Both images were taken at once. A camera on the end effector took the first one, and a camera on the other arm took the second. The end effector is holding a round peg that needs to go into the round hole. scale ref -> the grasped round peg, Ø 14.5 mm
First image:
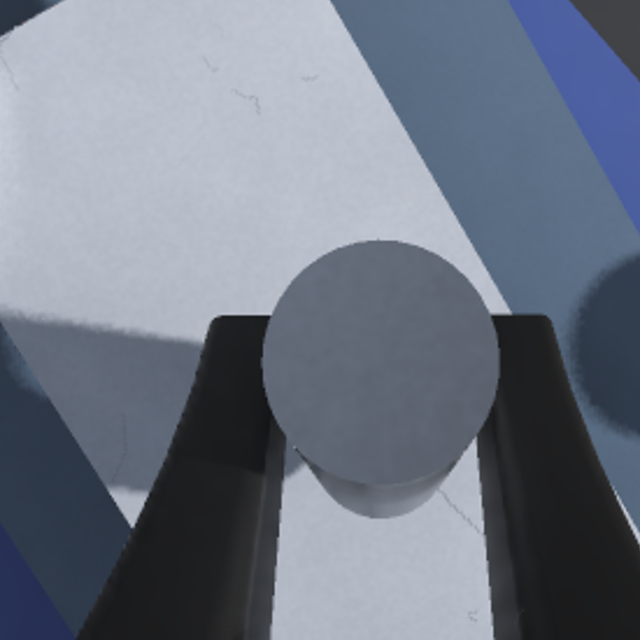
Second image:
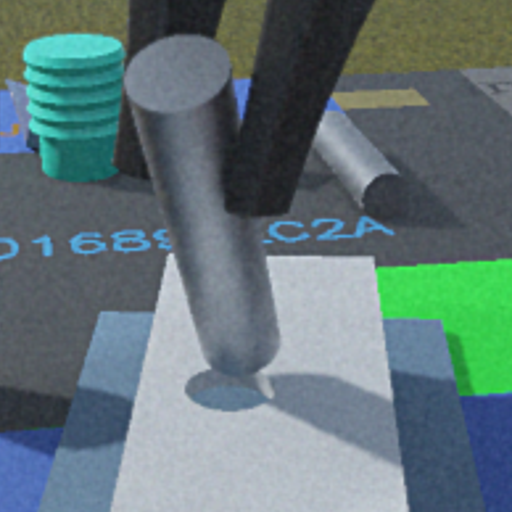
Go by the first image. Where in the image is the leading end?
(381, 441)
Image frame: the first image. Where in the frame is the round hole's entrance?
(360, 363)
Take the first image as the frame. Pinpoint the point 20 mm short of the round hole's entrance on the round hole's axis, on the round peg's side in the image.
(384, 441)
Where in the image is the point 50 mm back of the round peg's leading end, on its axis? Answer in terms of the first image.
(381, 382)
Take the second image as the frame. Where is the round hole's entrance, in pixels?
(229, 388)
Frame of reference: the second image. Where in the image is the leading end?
(240, 342)
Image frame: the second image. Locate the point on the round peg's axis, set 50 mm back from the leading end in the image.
(192, 138)
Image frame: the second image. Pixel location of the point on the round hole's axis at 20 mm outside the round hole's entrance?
(230, 284)
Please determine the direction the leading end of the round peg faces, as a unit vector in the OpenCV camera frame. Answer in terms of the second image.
[0.17, 0.48, 0.86]
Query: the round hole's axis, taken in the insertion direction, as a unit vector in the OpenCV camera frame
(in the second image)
[0.01, 0.83, 0.56]
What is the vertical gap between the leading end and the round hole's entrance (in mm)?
6.1 mm
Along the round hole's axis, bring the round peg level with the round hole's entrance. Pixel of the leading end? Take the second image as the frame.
(240, 372)
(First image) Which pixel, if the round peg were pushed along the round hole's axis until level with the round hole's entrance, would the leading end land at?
(373, 418)
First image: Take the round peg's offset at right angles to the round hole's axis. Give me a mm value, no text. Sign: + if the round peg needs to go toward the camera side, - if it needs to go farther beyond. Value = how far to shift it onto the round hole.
6.0
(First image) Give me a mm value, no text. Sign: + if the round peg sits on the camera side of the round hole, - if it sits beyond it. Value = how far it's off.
-6.0
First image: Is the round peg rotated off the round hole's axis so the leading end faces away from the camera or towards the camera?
away
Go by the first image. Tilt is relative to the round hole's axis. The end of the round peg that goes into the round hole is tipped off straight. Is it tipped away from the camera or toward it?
away
